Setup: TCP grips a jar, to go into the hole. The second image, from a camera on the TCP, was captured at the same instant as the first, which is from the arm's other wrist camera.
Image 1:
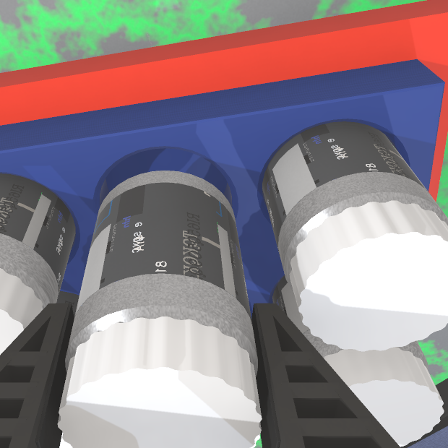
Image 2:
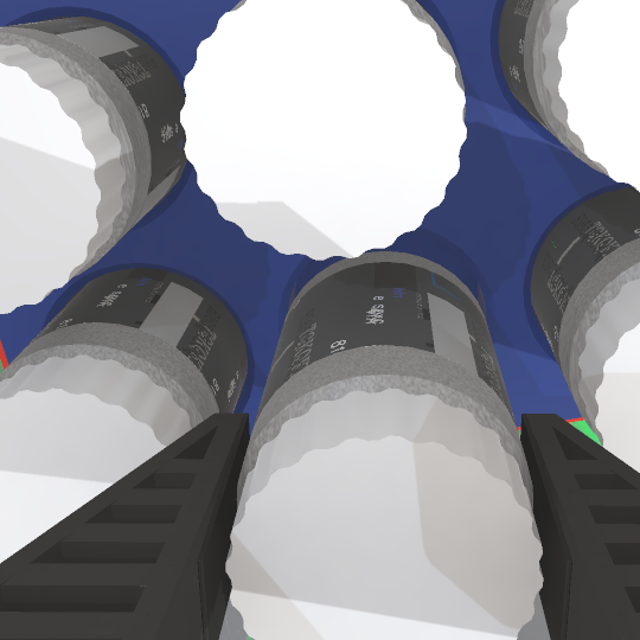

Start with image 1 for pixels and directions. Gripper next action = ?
It's lined up and straight, so push it straight in.
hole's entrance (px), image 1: (165, 208)
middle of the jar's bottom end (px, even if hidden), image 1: (166, 224)
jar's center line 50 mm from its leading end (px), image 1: (162, 352)
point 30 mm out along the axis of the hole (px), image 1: (163, 270)
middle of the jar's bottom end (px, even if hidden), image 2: (385, 345)
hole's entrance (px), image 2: (387, 326)
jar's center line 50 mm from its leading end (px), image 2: (385, 487)
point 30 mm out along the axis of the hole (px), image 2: (387, 392)
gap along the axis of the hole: 9 mm
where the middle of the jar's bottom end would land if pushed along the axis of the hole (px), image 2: (385, 327)
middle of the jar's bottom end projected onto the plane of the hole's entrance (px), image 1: (166, 208)
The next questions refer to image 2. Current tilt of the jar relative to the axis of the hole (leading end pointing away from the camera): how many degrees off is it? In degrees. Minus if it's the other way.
0
